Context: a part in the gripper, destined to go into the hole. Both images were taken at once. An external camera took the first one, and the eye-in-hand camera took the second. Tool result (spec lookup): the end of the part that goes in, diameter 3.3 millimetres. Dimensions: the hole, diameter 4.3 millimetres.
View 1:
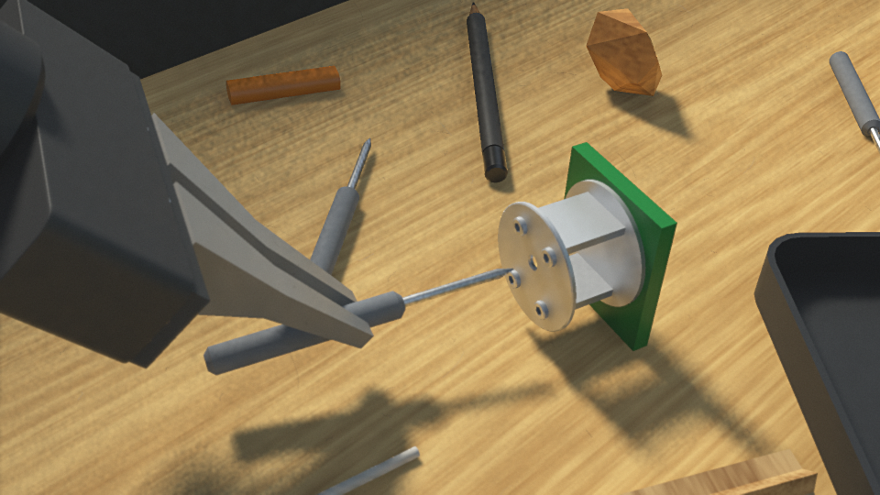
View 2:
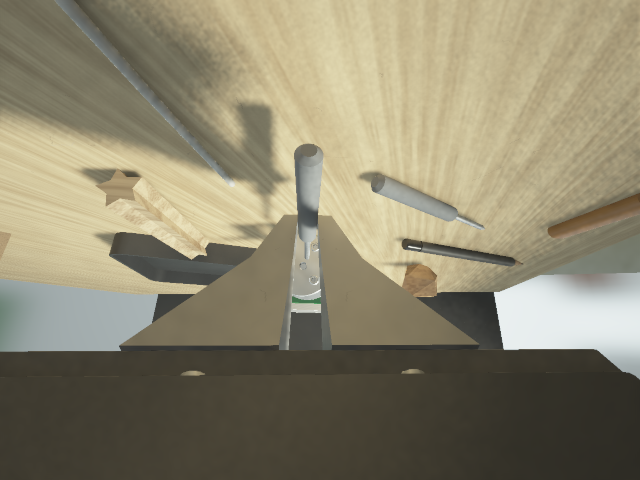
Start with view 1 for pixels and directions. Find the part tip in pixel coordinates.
[513, 269]
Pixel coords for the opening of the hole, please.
[532, 262]
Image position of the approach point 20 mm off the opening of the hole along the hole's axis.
[479, 281]
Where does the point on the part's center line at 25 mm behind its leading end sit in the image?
[441, 291]
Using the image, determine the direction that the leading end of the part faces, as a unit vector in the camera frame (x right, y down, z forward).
[0.93, -0.27, 0.24]
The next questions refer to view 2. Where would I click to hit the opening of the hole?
[303, 266]
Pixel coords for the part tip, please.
[307, 259]
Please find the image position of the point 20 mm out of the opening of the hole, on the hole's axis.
[298, 258]
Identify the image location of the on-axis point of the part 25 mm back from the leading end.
[307, 245]
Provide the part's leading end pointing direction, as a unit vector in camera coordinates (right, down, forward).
[-0.05, 0.39, 0.92]
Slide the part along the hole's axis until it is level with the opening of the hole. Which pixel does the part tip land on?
[308, 261]
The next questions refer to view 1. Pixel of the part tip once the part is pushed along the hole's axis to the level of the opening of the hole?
[526, 264]
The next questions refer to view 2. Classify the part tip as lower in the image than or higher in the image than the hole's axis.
higher
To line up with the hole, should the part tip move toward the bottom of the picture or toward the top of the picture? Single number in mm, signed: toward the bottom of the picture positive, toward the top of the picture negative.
+3.2
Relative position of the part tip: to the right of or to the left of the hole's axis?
right
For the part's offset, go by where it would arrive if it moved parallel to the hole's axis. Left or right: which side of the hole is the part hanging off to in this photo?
right
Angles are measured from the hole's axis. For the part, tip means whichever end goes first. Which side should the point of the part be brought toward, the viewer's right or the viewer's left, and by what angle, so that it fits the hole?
The viewer's right, 8°
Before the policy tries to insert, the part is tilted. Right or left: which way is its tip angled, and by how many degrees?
Left, 8 degrees
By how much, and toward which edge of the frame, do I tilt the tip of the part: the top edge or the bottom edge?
5° toward the top edge
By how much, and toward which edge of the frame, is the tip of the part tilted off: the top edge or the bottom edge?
5° toward the bottom edge
